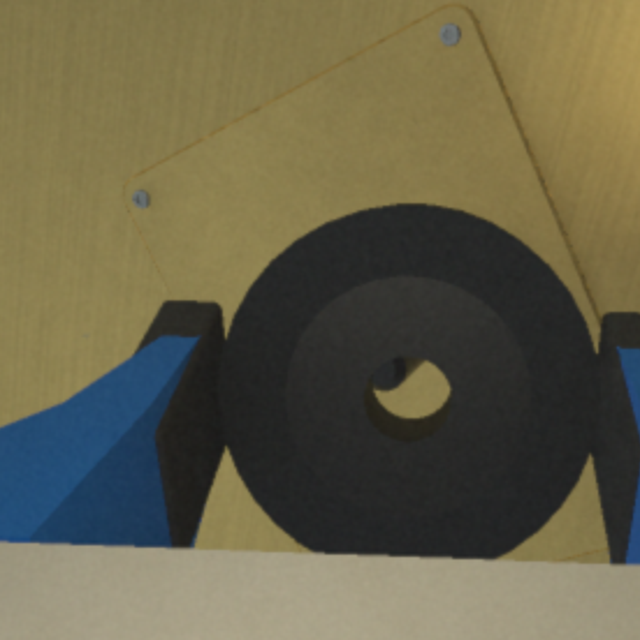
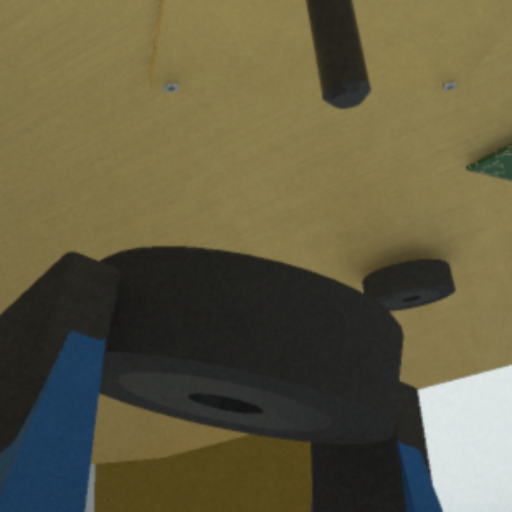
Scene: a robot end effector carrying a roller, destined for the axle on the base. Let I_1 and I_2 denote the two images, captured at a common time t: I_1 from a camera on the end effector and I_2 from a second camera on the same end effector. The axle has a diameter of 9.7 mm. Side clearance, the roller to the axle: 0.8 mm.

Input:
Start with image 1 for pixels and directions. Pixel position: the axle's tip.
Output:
(378, 369)
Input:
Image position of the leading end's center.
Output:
(412, 379)
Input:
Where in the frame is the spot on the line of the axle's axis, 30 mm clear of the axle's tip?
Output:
(310, 427)
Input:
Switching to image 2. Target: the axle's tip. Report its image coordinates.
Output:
(348, 100)
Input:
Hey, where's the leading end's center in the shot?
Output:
(248, 307)
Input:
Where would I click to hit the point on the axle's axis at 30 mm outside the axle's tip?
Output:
(377, 256)
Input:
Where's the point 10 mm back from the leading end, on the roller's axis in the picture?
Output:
(232, 375)
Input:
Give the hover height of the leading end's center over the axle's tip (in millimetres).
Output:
35.4 mm
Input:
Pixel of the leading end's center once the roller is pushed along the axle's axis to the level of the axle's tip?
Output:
(230, 109)
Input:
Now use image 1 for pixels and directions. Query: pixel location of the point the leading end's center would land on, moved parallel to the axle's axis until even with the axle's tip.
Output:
(479, 315)
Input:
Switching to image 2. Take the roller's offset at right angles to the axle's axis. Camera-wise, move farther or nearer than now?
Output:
Farther
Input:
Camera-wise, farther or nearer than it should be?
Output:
Nearer
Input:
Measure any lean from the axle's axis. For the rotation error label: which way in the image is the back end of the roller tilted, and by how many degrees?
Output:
Left, 18°
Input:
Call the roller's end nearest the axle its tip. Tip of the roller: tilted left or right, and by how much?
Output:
Right by 18°
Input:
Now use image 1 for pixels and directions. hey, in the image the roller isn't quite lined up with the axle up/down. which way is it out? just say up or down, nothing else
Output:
up
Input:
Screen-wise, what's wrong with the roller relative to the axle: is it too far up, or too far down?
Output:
It's too far up on the screen.
